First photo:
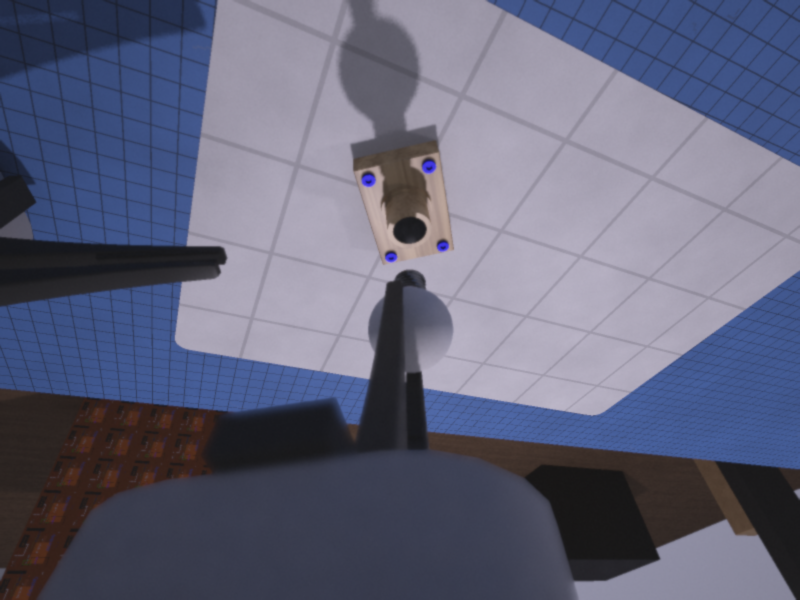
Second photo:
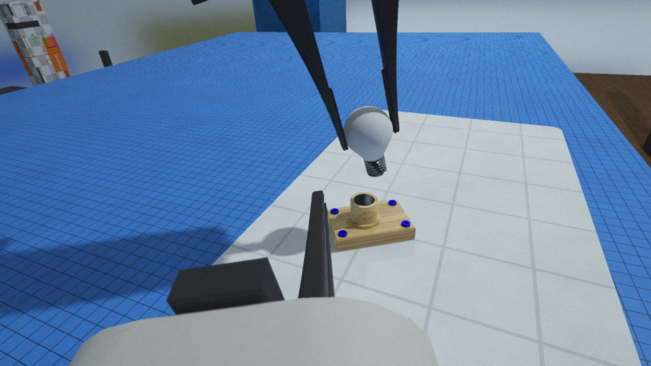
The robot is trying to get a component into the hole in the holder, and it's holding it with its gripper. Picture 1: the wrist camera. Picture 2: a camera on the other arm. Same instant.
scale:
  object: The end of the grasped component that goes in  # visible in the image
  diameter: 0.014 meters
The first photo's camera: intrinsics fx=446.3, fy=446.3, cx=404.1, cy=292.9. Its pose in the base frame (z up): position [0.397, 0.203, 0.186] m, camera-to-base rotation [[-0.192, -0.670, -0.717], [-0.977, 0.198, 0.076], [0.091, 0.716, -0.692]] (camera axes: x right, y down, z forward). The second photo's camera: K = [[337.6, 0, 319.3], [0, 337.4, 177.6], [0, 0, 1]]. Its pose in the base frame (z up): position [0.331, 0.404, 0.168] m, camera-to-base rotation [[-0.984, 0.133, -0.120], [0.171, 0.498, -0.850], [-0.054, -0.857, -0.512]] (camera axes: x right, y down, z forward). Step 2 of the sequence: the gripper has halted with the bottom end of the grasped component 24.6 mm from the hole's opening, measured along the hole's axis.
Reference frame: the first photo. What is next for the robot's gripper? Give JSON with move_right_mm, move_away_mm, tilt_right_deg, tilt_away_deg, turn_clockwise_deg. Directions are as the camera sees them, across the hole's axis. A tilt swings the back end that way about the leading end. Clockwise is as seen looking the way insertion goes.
{"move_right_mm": 3.4, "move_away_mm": -7.8, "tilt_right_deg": 4, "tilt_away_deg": 13, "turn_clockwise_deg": 0}
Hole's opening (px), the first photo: (409, 230)
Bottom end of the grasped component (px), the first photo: (409, 282)
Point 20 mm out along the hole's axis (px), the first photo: (414, 260)
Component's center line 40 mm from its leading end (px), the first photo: (410, 343)
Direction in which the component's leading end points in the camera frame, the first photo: [0.00, -0.55, 0.84]
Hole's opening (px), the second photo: (364, 199)
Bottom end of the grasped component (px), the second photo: (376, 171)
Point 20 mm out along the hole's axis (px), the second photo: (364, 175)
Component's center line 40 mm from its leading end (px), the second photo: (365, 119)
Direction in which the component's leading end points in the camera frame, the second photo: [0.27, 0.78, 0.56]
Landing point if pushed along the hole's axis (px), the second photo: (375, 201)
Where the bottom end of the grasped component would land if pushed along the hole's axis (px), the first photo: (404, 245)
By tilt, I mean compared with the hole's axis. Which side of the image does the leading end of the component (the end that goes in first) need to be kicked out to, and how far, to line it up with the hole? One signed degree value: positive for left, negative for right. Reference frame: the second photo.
12°
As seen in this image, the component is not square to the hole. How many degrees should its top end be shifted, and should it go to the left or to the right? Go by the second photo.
12 degrees, to the right
